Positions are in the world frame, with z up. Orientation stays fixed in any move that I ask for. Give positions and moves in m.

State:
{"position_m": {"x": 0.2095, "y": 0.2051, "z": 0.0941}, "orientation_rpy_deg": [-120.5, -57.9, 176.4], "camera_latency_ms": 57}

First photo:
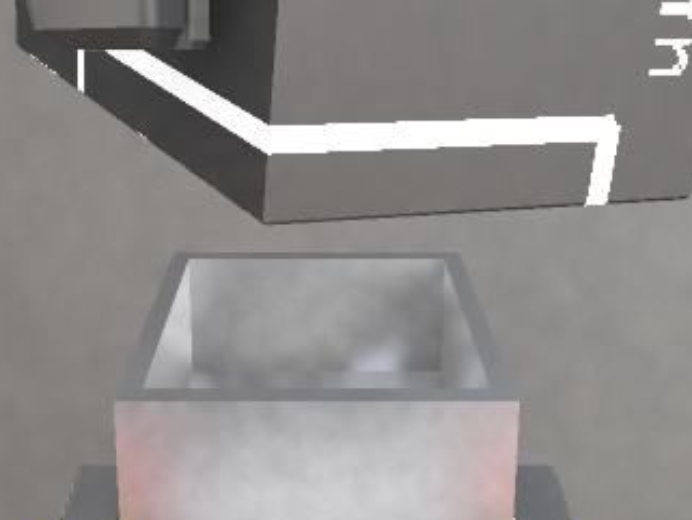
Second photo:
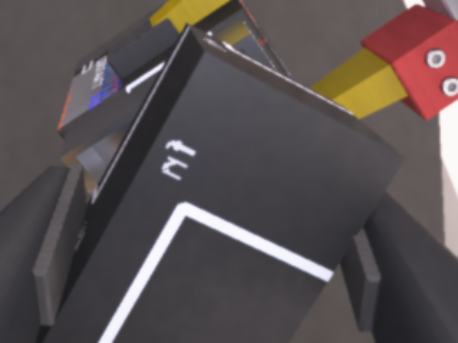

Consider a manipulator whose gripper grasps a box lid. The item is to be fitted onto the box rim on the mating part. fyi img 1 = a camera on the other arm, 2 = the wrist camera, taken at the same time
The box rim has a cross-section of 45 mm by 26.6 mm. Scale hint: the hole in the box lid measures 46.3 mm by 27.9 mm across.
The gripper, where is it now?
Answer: {"x": 0.2095, "y": 0.2051, "z": 0.0941}
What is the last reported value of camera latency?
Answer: 57 ms
